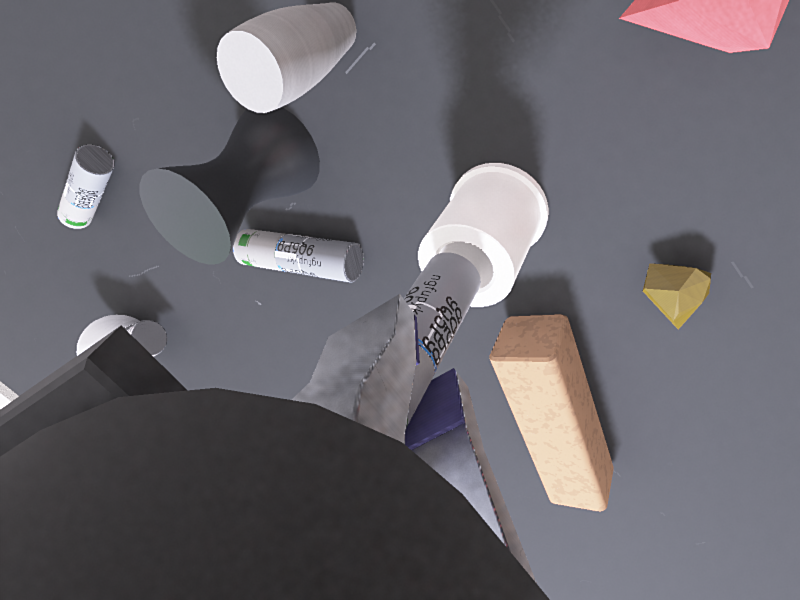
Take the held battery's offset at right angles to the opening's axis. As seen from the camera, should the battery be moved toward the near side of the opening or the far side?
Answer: far

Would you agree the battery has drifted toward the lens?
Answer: Yes

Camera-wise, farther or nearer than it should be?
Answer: Nearer

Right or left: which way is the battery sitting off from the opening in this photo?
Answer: left

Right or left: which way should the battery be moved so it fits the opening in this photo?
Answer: right

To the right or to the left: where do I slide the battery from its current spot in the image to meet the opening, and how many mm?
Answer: To the right, 2 mm
